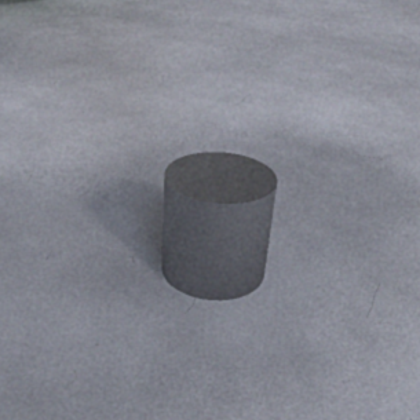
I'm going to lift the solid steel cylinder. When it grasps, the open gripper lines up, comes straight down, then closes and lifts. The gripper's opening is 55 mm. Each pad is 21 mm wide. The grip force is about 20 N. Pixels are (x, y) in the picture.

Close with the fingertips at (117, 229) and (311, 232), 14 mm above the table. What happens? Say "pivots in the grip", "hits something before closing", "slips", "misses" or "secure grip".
secure grip
